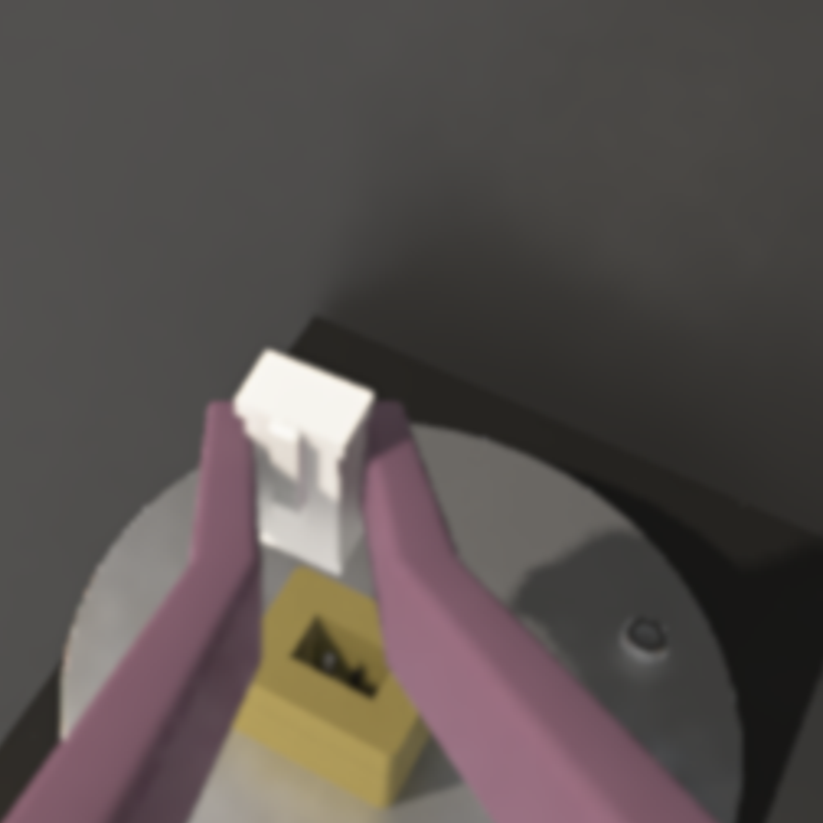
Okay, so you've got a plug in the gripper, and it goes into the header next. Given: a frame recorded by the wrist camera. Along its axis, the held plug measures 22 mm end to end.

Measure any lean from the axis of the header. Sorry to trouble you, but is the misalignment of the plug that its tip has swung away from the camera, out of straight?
Yes

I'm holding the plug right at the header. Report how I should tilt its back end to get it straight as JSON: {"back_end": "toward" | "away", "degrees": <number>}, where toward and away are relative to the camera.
{"back_end": "away", "degrees": 4}

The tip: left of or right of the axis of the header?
left

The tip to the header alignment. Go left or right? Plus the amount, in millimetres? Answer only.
right, 4 mm

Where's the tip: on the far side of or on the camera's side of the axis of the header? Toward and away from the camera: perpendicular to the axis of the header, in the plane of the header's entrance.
far side

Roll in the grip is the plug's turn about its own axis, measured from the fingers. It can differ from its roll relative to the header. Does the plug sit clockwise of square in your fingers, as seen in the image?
Yes

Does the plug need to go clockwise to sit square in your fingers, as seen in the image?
No

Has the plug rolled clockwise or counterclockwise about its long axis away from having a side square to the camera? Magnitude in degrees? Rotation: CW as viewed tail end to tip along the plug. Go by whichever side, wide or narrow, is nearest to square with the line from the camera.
clockwise, 28 degrees

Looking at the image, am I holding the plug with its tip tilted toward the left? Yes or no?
No

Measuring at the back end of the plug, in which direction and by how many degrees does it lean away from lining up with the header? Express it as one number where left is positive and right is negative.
+3°

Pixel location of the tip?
[309, 534]

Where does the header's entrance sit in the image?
[344, 656]

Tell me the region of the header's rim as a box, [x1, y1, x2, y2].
[288, 613, 399, 701]

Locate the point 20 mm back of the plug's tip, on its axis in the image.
[304, 408]

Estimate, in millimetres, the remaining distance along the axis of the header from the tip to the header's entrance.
16 mm

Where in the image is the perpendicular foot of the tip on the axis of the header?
[352, 555]

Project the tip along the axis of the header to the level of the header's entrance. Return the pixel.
[302, 634]
